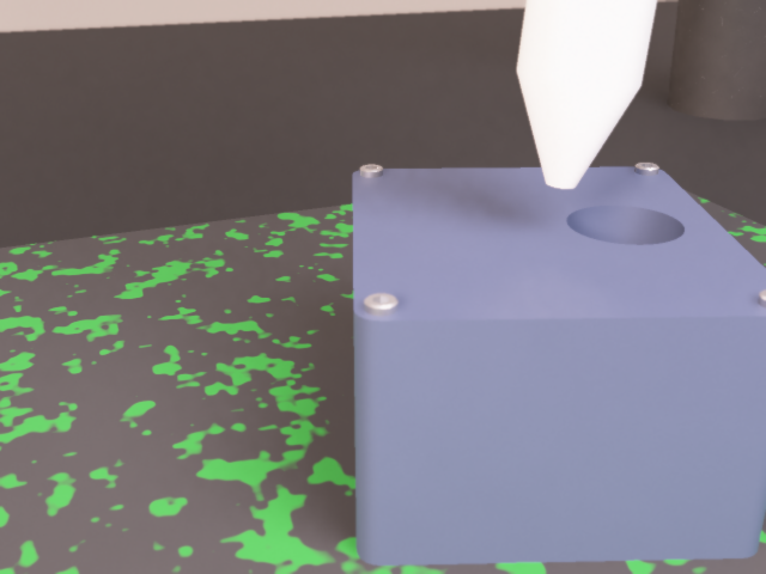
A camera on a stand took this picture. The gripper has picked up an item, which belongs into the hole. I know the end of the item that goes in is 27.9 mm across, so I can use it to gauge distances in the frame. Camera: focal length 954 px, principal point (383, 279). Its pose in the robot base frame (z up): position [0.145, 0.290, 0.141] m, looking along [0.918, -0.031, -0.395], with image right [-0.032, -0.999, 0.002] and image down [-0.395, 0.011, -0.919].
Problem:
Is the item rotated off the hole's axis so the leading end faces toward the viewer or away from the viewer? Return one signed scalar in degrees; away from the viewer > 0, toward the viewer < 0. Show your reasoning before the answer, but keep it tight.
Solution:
If it were straight, the item would be seen about 73° from end-on
It's seen about 78° from end-on
Its rear end leans 78 - 73 = 5° away from the viewer, so its leading end points toward the viewer
Answer: -5
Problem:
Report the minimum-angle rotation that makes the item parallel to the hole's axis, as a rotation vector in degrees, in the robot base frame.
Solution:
[-6, -4, 0]
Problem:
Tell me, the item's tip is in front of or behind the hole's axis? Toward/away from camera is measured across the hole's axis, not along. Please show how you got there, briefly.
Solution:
Leading end at (560, 184), hole at (624, 224)
Gap along the axis ≈ 12.7 mm
Pushed straight in, it lands at (556, 235)
Its miss has a component of 16.6 px toward the viewer
Scale that way ≈ 1.39 px/mm
Offset = 16.6 / 1.39 = 11.9 mm
Answer: In front
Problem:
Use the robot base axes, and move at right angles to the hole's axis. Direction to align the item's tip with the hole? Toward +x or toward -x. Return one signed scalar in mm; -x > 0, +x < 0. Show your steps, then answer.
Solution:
Move to the right ≈ 16.0 mm, along [-0.26, -0.97, 0.00]
Move away from the viewer ≈ 12.0 mm, along [0.97, -0.26, 0.00]
x: 16.0 × -0.26 + 12.0 × 0.97 = 7.5 mm
Answer: -7.5
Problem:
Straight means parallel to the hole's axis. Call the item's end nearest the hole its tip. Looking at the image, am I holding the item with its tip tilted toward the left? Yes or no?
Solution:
Yes
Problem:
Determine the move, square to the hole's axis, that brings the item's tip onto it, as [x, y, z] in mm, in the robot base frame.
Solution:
[7.5, -18.5, 0.0]
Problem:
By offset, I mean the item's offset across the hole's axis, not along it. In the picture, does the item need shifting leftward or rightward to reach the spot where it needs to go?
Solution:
It needs shifting rightward.
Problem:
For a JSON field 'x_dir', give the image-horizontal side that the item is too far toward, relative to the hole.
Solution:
left
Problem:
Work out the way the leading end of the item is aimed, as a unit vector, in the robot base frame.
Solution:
[-0.06, 0.10, -0.99]
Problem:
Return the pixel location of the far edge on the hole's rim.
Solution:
(624, 205)
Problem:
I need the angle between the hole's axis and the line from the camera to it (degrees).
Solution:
71°
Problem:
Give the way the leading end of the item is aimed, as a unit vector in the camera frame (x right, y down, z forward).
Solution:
[-0.10, 0.94, 0.33]
